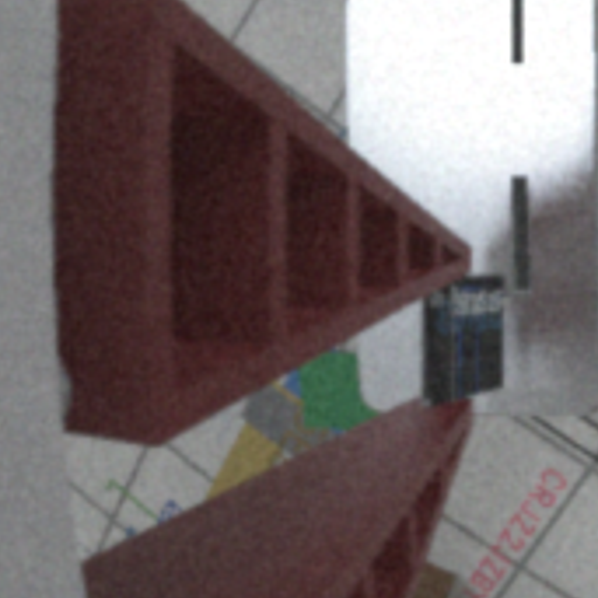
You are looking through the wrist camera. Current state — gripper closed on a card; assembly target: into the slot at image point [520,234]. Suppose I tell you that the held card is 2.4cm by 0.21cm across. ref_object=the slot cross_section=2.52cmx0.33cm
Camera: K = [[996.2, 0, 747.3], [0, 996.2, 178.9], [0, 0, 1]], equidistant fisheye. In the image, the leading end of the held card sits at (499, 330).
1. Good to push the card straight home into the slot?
No. Swing the card's tail end 13° right and 8° down in the image, pivoting on its leading end. Move the card 3 mm right and 19 mm up in the image. Then guide it straight in.
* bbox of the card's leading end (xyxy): [494, 273, 505, 388]
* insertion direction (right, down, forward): [-0.04, -0.05, 1.00]
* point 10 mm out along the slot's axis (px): (511, 239)
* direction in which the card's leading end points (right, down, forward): [0.19, 0.08, 0.98]
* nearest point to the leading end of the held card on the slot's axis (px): (509, 240)
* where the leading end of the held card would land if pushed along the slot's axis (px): (510, 320)
